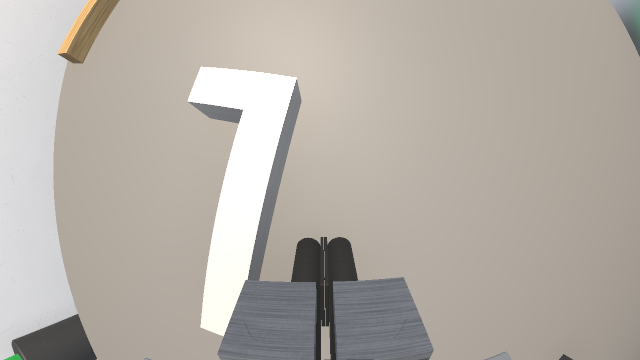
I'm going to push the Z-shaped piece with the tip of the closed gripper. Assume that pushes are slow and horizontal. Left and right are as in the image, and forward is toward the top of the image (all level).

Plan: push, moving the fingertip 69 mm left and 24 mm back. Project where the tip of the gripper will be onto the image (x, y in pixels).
(183, 294)

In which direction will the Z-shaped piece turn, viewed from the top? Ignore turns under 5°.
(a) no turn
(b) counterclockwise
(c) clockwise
c
